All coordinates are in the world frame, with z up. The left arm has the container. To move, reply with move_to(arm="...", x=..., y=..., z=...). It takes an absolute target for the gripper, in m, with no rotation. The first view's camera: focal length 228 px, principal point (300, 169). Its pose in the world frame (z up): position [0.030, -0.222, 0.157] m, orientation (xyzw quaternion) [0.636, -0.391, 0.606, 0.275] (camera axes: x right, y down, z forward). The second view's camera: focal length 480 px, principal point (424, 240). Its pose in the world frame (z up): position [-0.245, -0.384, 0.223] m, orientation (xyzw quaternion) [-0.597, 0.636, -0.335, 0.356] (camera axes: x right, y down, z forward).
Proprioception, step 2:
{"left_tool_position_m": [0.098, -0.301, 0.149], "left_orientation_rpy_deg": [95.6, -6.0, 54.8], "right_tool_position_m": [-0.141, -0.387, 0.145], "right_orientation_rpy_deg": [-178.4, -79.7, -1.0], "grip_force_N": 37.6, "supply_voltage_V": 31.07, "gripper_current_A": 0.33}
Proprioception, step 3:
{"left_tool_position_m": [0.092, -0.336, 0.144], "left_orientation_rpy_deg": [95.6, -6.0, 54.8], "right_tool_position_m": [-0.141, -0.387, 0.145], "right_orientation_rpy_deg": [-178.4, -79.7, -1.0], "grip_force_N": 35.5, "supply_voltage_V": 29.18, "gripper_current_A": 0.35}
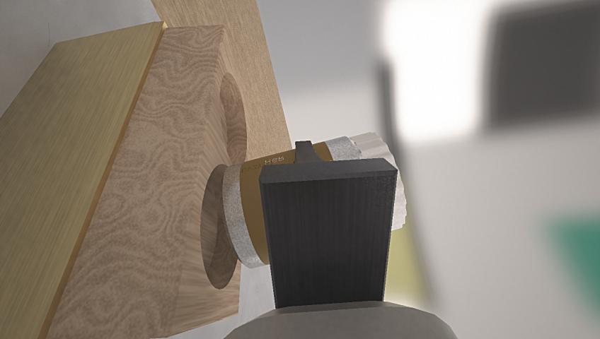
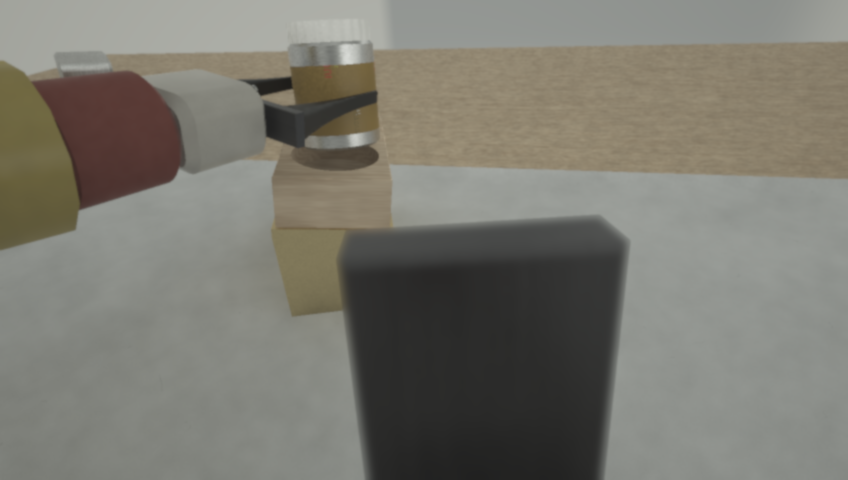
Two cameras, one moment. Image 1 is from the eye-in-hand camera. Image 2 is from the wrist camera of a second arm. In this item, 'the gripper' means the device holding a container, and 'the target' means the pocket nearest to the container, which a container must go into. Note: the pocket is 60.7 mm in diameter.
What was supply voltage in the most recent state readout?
29.18 V
